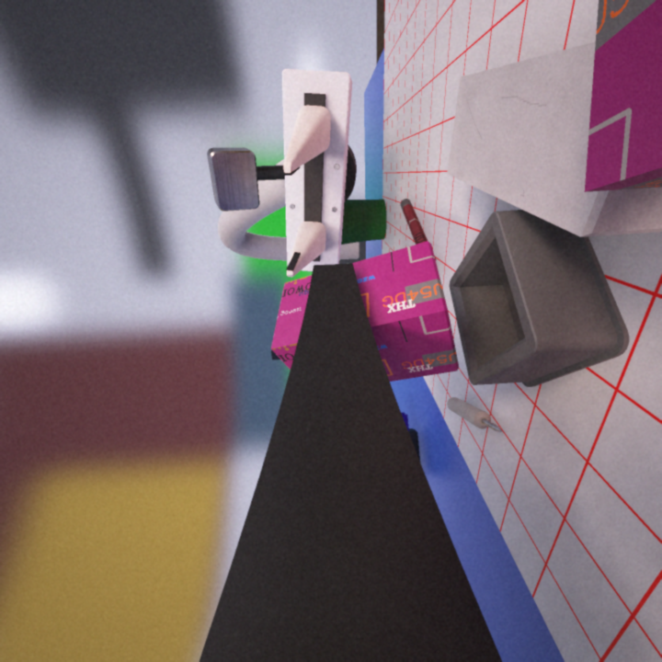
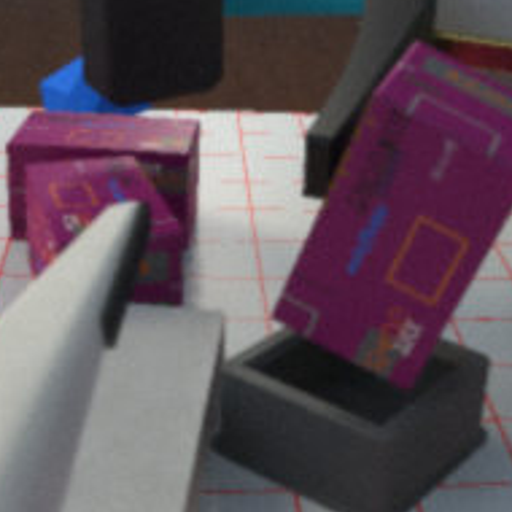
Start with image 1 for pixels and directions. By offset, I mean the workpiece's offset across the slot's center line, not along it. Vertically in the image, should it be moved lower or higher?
Lower
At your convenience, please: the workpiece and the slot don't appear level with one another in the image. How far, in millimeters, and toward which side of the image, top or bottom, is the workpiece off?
Toward the top, 1.3 mm
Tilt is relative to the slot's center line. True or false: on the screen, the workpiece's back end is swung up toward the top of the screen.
False
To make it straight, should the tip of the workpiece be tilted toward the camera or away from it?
The tip should be tilted 18° away from the camera.
